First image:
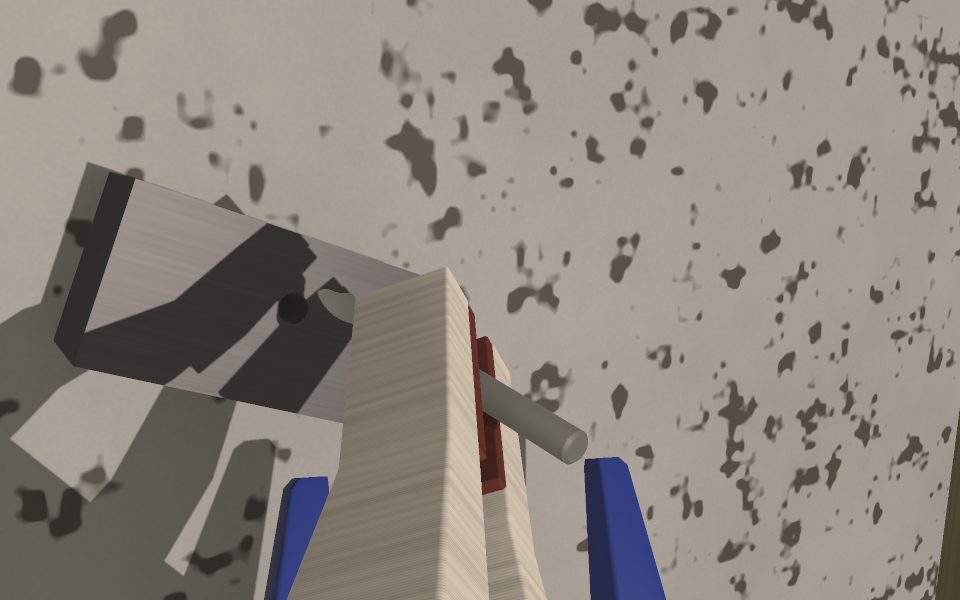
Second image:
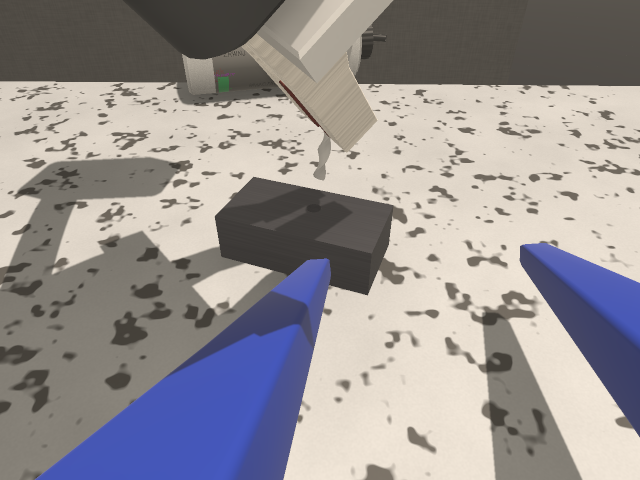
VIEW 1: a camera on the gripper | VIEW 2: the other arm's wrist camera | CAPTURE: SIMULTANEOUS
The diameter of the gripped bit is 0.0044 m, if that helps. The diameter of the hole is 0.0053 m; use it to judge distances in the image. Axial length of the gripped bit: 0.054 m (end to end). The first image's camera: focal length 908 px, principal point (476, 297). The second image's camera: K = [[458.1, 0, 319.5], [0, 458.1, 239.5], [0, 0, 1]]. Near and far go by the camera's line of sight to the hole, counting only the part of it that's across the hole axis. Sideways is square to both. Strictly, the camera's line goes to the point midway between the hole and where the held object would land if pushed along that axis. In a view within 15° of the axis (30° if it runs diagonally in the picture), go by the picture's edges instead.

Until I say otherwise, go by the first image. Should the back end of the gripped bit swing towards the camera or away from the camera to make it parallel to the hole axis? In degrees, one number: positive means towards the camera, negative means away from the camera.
12

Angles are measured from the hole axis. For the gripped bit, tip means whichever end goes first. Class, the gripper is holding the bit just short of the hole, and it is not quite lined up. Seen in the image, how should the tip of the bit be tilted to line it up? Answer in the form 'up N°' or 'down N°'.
down 5°

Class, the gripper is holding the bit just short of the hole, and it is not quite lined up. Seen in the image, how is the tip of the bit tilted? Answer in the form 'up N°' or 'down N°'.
up 5°

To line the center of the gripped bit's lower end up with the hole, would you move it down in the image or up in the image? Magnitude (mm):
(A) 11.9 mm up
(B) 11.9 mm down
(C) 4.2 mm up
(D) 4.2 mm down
D
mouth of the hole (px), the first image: (293, 308)
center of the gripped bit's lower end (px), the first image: (328, 295)
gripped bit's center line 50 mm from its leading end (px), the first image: (550, 432)
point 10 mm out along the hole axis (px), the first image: (317, 319)
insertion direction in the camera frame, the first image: [-0.54, -0.17, 0.82]
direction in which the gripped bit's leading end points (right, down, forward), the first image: [-0.65, -0.33, 0.69]
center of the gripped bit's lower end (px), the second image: (318, 177)
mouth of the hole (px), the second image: (313, 208)
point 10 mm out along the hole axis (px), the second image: (313, 183)
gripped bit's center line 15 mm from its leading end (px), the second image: (325, 142)
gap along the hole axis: 10.3 mm
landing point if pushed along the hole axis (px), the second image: (318, 202)
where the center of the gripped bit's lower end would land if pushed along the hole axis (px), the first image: (302, 285)

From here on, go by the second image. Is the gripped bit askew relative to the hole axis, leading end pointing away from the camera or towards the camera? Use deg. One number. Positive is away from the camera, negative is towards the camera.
11
